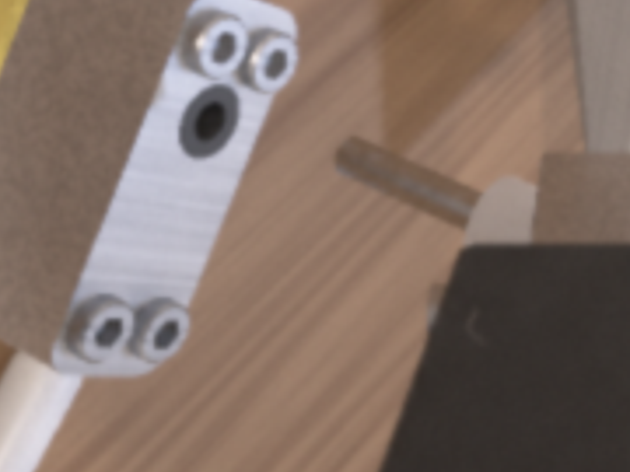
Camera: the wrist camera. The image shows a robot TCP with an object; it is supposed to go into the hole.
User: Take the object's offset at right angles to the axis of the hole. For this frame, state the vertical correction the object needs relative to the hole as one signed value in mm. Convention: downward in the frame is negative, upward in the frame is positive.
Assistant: -2.7 mm
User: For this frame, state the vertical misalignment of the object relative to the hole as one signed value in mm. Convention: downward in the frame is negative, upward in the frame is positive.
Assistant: +2.7 mm
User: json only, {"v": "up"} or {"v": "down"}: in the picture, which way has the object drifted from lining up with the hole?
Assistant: {"v": "up"}
